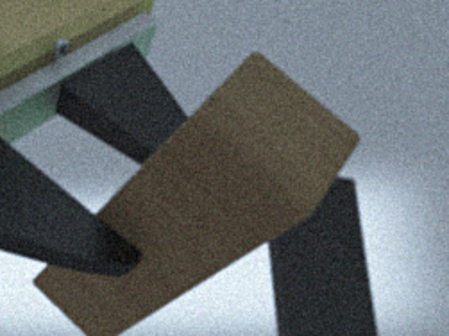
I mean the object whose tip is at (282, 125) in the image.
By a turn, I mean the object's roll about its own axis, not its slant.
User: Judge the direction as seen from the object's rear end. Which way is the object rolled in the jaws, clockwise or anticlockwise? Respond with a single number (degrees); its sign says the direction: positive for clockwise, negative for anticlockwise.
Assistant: 7
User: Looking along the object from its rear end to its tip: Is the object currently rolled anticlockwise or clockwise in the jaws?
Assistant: Clockwise
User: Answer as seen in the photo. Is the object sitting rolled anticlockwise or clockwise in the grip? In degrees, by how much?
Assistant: Anticlockwise, 7 deg
